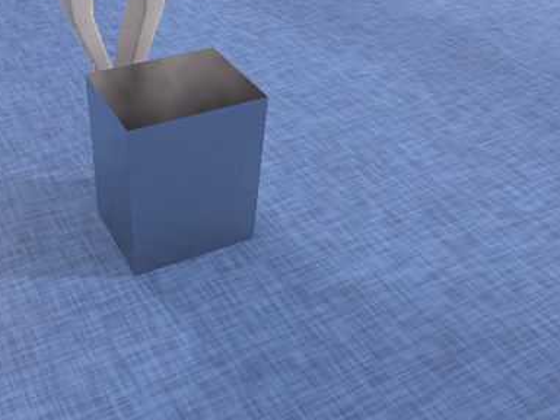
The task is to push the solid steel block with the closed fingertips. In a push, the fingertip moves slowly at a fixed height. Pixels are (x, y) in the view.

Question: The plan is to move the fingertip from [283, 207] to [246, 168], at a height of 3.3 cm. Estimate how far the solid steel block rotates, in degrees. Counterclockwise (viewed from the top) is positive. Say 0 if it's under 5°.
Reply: 21
